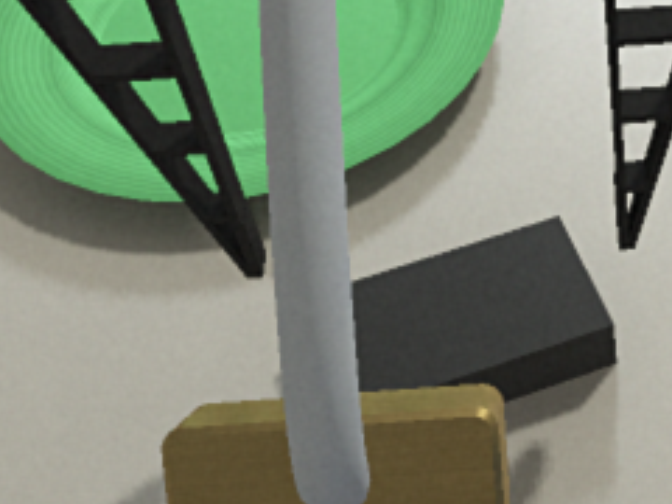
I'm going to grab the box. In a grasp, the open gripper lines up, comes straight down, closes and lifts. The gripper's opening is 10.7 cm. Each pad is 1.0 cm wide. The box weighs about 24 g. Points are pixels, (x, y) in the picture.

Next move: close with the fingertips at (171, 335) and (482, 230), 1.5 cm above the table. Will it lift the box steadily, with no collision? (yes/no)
no
